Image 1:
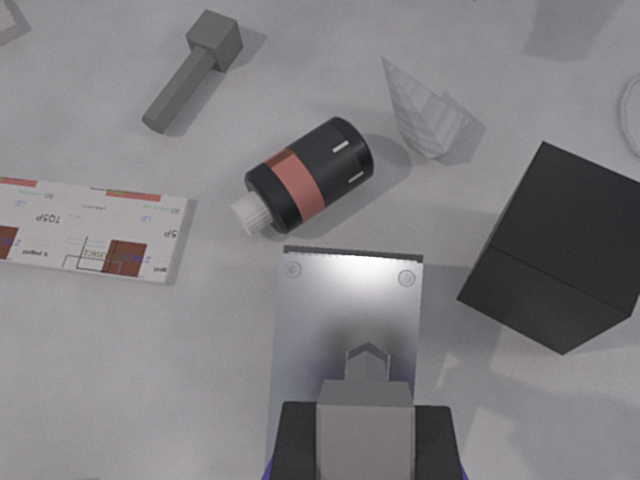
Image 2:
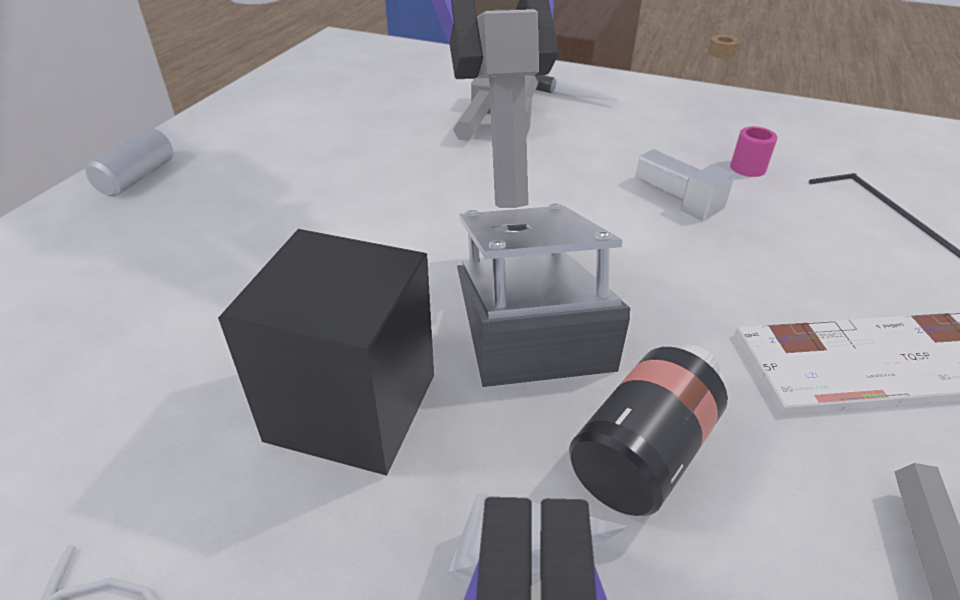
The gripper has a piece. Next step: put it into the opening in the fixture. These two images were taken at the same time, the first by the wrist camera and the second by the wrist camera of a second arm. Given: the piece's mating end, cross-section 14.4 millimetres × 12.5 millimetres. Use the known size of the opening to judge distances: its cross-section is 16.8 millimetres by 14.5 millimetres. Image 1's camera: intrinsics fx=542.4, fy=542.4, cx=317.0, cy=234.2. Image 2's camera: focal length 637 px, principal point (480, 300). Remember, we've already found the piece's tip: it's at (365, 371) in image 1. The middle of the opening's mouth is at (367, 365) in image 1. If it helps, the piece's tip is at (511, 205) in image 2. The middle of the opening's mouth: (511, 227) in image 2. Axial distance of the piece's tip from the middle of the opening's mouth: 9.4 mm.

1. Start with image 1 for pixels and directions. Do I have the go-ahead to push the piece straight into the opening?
Not yet. Twist the piece 4 degrees clockwise, as seen from its rear end. Then slide it straight in.

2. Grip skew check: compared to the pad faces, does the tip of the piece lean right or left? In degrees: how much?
0 degrees
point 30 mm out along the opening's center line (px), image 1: (367, 388)
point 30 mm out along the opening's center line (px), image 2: (508, 154)
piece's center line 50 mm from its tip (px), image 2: (506, 77)
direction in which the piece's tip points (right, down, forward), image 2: [0.05, 0.95, 0.31]
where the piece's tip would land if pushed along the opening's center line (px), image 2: (512, 227)
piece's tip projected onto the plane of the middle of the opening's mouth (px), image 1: (365, 365)
